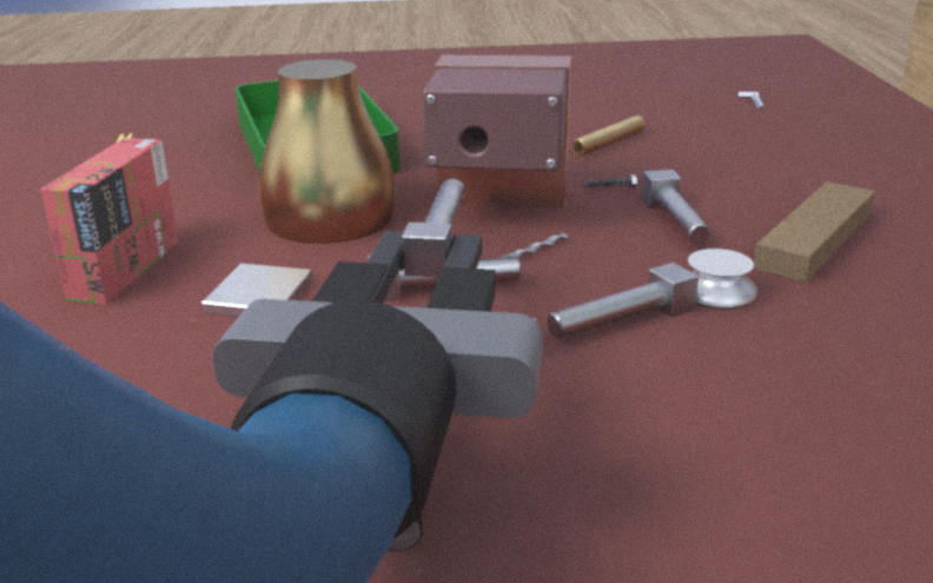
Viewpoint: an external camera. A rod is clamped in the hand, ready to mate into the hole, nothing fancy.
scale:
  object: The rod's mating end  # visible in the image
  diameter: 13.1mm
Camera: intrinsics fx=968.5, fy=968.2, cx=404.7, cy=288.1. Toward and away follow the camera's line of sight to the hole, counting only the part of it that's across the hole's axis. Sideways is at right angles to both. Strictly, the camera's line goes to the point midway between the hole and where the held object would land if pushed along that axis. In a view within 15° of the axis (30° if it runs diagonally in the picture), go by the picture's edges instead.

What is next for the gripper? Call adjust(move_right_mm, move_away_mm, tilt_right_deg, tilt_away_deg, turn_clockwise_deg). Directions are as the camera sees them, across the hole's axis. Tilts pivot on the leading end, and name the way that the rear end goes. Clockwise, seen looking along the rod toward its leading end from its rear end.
adjust(0.0, -0.1, 0, 0, 0)
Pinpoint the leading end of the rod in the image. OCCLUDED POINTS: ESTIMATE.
[453, 189]
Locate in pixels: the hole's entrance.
[473, 141]
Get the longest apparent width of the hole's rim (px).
28 px
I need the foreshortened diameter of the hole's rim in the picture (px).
27 px
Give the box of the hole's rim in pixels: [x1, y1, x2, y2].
[459, 127, 487, 154]
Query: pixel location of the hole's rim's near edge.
[479, 128]
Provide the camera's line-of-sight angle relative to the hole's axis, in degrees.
20 deg
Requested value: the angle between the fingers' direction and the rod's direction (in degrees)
3 deg
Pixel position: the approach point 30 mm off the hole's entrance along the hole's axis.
[466, 157]
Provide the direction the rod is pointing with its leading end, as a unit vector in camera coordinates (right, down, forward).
[0.20, -0.45, 0.87]
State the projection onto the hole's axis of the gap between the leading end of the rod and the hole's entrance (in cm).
8.10 cm
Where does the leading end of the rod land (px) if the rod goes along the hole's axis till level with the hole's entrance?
[473, 141]
